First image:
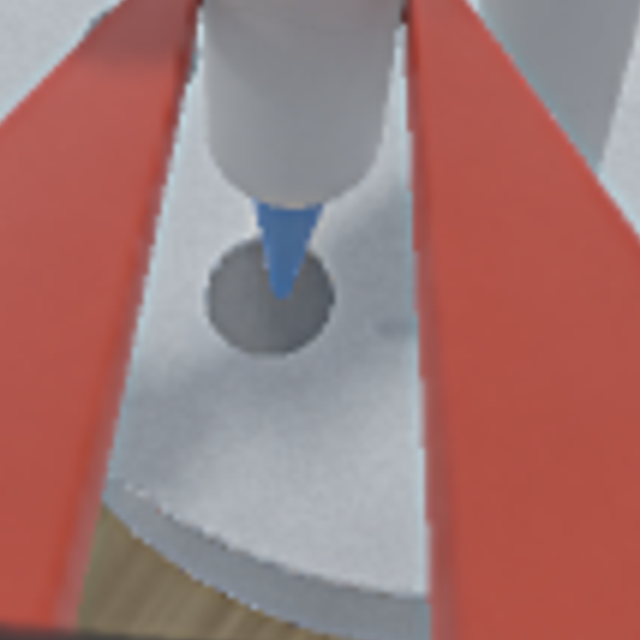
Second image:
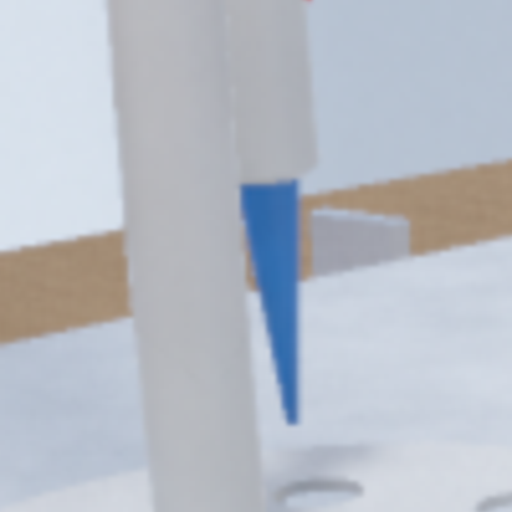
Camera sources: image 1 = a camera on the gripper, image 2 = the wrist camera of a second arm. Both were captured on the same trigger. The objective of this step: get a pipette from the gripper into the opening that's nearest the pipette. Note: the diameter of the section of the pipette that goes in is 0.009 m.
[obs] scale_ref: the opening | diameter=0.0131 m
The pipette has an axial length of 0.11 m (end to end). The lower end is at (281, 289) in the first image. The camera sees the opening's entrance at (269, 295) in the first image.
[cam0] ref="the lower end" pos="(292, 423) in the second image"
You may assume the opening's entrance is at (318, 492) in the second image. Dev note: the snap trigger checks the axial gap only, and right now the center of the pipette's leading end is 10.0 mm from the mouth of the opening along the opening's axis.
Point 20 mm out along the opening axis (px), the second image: (307, 354)
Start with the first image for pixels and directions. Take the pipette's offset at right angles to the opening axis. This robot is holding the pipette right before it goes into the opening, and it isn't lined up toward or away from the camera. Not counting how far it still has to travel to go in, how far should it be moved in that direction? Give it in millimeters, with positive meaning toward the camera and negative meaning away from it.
-3 mm
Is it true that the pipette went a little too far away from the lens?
No
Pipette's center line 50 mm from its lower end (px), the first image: (299, 53)
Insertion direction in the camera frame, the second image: [0.06, 0.98, 0.21]
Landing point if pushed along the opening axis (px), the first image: (285, 319)
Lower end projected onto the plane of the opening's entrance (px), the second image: (298, 491)
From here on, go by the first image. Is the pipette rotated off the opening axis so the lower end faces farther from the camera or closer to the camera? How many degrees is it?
Closer, 3°
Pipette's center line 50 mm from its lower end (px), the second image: (257, 70)
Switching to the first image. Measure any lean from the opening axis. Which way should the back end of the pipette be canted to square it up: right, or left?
It should be canted left.
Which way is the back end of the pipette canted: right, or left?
It's canted right.
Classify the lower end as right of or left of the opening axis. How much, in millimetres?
Right, 1 mm
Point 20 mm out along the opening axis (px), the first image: (260, 230)
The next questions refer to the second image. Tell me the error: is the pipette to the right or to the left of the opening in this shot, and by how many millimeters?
To the left, 3 millimeters
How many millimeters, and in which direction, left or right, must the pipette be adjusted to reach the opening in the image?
3 mm, right
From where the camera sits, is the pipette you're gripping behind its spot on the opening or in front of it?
Behind
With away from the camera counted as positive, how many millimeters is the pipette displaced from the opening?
1 mm
